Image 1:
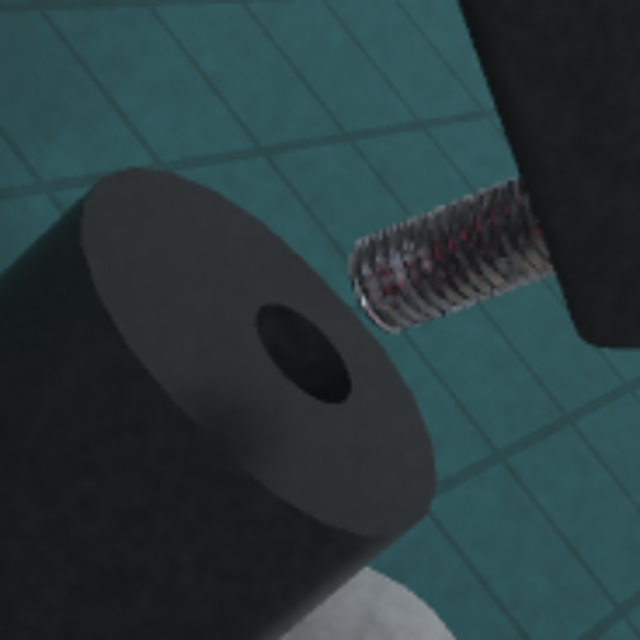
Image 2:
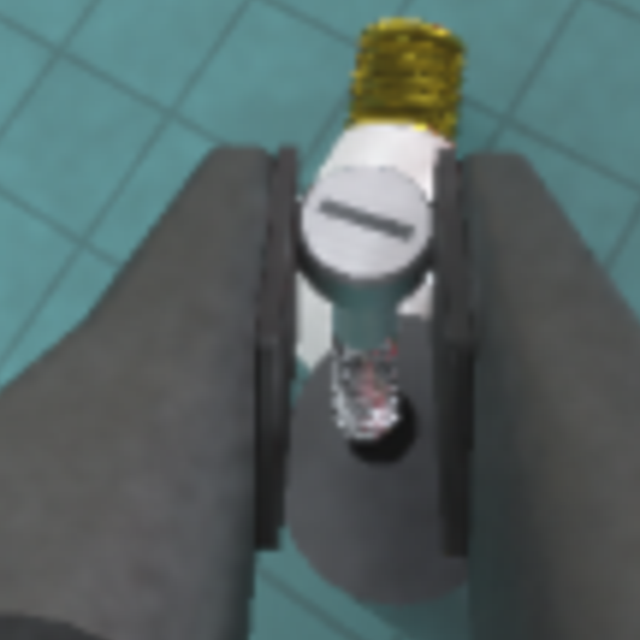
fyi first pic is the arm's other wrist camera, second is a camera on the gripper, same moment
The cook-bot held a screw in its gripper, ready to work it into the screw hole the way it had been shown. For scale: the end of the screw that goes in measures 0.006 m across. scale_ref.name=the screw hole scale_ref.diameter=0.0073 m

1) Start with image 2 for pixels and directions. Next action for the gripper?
Tilt the screw's back end 13° left and 13° down in the image, pivoting on its tip. Then push it straight in.
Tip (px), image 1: (377, 286)
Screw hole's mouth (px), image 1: (304, 353)
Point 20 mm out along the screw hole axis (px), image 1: (549, 135)
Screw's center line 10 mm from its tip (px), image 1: (524, 229)
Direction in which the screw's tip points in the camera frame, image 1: [-0.88, 0.33, 0.35]
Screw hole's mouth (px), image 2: (380, 426)
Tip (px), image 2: (363, 410)
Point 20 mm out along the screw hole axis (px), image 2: (329, 369)
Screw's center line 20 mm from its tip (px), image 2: (365, 293)
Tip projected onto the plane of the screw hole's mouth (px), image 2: (378, 426)
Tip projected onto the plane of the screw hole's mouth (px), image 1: (304, 350)
